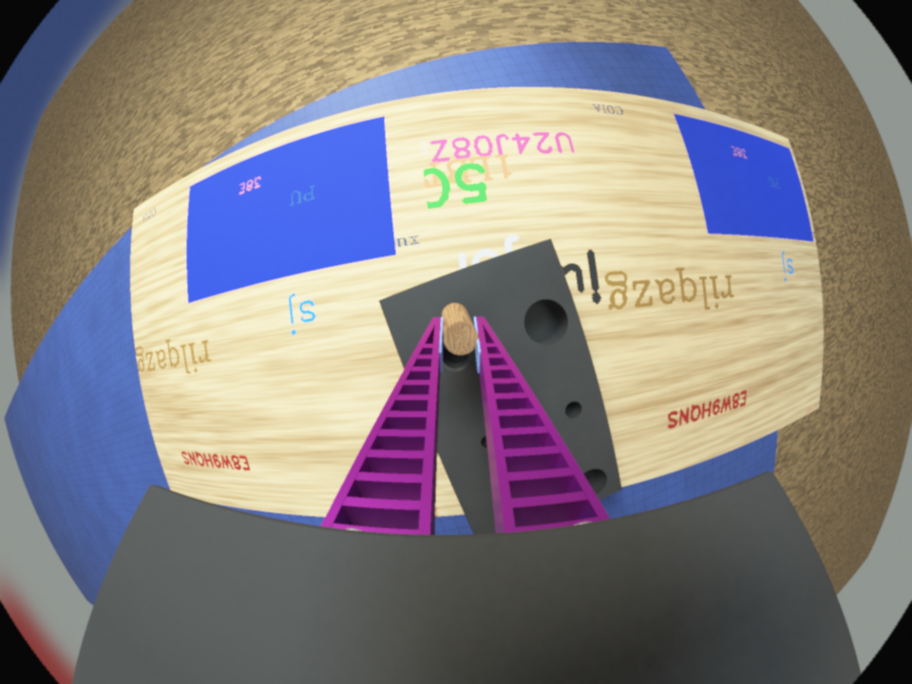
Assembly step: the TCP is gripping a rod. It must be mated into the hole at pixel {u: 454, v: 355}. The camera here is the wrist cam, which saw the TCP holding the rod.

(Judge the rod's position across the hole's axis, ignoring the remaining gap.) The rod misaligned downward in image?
No
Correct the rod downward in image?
Yes
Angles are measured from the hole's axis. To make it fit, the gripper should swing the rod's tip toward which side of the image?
Right
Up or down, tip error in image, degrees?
Up 12°
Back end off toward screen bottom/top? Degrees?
Toward screen bottom, 12°
